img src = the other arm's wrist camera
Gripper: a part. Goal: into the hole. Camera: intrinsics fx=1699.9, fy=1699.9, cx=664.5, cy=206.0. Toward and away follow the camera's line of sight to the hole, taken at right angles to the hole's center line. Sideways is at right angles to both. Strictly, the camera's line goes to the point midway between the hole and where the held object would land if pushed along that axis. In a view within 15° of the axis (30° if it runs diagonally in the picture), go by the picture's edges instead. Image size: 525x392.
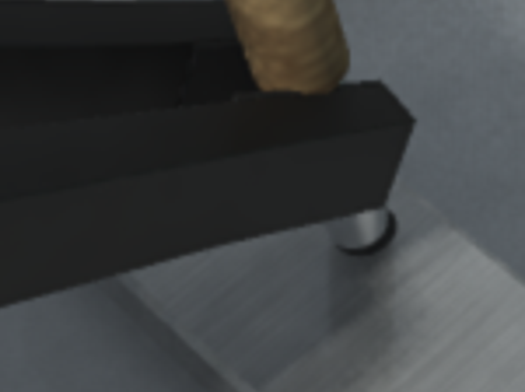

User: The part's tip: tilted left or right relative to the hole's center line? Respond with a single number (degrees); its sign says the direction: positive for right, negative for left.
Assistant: 0
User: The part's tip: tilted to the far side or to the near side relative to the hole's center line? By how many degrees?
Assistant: far side, 1°
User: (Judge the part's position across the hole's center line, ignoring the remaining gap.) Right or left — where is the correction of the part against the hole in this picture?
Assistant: Right
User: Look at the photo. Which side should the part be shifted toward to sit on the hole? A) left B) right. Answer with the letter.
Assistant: B
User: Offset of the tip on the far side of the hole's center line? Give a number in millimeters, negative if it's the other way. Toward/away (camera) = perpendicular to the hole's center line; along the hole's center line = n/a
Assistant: -0.2
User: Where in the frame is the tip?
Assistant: [356, 221]
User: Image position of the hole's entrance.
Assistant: [364, 229]
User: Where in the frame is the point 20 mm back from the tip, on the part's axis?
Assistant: [326, 136]
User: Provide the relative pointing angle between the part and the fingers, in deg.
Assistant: 59°
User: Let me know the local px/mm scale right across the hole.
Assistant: 7.1
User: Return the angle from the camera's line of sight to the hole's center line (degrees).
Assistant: 37°
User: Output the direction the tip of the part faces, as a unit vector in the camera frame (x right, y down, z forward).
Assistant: [0.05, 0.58, 0.82]
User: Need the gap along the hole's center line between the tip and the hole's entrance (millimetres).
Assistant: 2.6 mm
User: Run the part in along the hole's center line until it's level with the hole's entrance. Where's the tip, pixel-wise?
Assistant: [359, 232]
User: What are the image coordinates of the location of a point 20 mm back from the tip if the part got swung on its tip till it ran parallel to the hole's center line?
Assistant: [325, 135]
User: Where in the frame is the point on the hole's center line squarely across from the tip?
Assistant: [361, 219]
